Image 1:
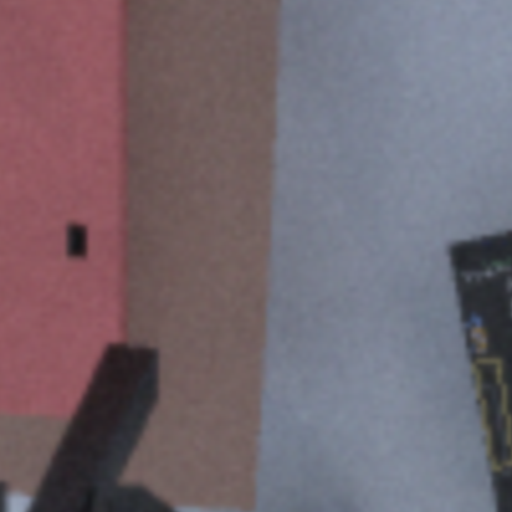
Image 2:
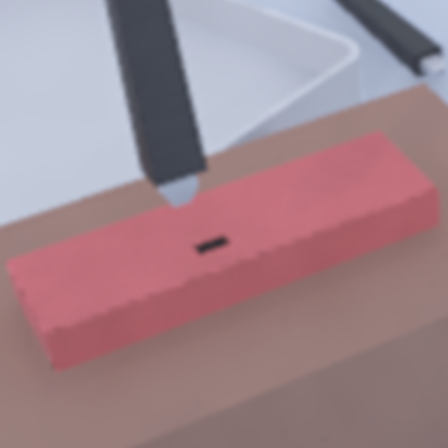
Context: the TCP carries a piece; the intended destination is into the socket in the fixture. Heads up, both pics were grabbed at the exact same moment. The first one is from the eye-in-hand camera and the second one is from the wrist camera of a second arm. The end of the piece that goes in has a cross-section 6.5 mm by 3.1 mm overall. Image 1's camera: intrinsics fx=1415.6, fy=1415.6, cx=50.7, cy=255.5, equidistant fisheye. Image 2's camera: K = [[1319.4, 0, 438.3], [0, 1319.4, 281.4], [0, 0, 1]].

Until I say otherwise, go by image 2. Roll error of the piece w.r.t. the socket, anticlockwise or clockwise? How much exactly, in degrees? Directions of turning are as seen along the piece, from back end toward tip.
Can't tell exactly from this view: probably between 24° clockwise and 8° anticlockwise. A closer look or another angle would help.
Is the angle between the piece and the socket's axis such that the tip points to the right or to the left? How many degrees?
1° right
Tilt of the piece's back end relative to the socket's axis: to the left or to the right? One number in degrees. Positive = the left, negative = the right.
1
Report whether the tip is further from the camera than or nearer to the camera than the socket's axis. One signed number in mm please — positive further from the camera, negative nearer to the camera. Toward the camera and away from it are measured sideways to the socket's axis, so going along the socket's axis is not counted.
-15.6
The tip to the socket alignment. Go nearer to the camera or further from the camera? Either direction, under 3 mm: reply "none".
Further
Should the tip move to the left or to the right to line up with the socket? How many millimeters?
4.1 mm right
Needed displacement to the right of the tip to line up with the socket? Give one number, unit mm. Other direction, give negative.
4.1
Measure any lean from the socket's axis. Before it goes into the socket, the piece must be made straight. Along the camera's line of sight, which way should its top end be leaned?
Toward the camera
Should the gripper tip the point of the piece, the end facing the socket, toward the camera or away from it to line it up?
Away from it
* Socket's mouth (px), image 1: (76, 241)
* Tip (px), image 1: (142, 352)
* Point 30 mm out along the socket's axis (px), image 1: (48, 324)
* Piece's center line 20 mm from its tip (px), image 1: (111, 416)
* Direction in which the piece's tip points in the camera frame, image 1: [0.28, -0.42, 0.86]
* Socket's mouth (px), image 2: (211, 244)
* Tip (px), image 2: (181, 202)
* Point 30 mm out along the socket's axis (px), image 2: (188, 117)
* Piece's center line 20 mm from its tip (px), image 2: (159, 101)
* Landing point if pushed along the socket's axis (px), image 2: (200, 298)
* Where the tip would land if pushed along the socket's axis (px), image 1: (155, 288)
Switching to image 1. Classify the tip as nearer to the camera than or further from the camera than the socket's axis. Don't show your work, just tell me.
Further
